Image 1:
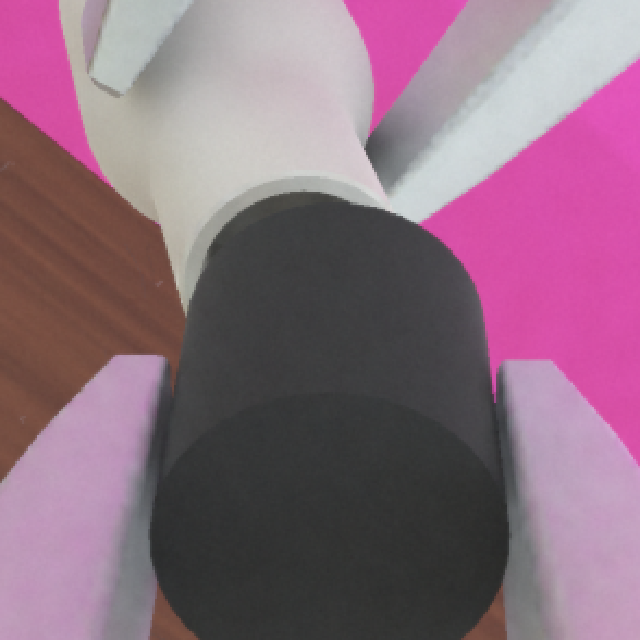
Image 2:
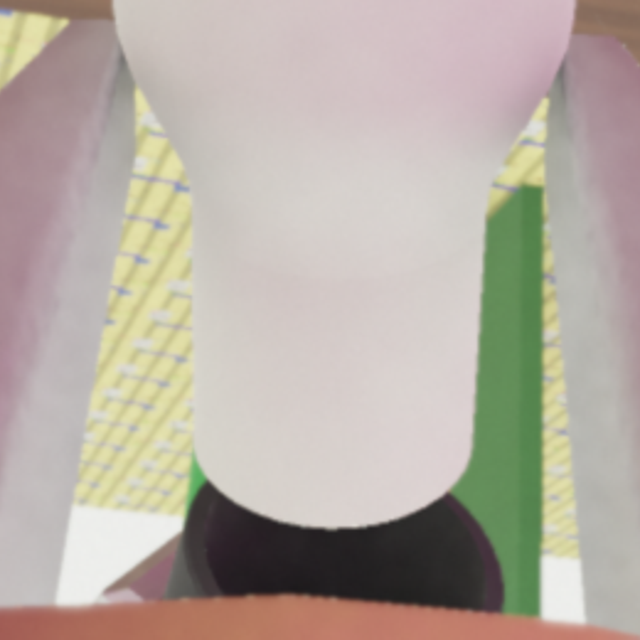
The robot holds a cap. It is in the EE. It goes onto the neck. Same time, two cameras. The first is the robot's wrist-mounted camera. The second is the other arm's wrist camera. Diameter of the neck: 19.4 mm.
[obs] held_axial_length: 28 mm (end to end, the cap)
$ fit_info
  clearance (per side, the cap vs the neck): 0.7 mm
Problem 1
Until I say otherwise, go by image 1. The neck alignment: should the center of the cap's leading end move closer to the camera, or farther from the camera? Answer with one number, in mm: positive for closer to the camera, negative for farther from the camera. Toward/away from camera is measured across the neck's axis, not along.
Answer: 0.5
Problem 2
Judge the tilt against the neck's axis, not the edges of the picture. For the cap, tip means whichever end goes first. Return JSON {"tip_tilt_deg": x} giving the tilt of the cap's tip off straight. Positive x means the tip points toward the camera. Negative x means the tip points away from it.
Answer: {"tip_tilt_deg": -7}
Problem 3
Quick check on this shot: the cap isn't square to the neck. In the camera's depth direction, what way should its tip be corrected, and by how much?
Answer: Toward the camera, 7°
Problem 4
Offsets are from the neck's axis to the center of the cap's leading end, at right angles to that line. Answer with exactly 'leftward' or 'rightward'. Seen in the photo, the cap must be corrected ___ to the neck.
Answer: leftward
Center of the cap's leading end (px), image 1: (336, 336)
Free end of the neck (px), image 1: (295, 275)
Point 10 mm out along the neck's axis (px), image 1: (319, 340)
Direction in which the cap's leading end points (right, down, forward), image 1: [-0.02, -0.49, 0.87]
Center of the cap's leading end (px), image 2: (346, 554)
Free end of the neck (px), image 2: (332, 439)
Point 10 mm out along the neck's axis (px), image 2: (329, 553)
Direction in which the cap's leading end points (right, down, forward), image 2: [0.25, -0.85, -0.47]
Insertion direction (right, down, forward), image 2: [0.03, -0.91, -0.41]
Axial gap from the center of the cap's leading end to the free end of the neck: 9.5 mm
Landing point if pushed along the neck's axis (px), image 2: (350, 446)
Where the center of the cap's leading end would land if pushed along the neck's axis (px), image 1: (312, 275)
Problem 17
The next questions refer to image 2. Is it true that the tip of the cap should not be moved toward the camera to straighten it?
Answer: Yes
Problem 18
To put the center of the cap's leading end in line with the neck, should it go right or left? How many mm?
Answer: 1.2 mm left
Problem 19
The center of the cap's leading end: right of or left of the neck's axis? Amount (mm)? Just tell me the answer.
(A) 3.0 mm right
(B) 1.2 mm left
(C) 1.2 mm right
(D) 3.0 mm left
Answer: C
